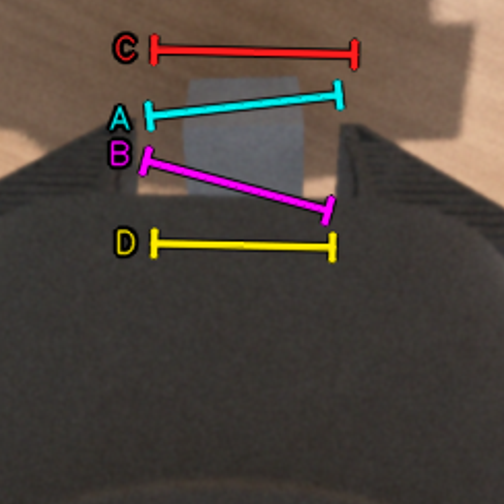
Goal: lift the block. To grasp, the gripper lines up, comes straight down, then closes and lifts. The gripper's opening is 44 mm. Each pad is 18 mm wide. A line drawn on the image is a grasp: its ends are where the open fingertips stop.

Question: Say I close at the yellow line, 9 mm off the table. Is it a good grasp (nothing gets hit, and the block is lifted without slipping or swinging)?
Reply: No.
